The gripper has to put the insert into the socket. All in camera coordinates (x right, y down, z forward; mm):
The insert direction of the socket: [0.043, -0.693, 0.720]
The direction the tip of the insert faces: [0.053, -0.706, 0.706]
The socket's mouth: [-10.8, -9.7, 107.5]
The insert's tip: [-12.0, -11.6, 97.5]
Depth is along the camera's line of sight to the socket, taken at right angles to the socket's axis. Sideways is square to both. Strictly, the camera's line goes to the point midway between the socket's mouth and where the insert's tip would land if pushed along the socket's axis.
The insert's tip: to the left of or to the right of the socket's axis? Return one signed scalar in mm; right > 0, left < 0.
-3
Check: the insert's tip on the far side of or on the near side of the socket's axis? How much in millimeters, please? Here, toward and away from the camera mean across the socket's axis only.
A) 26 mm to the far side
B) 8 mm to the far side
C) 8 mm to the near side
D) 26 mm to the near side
C
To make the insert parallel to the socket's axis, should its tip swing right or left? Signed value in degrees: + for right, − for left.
0
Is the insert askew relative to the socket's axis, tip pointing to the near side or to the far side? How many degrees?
1° to the near side
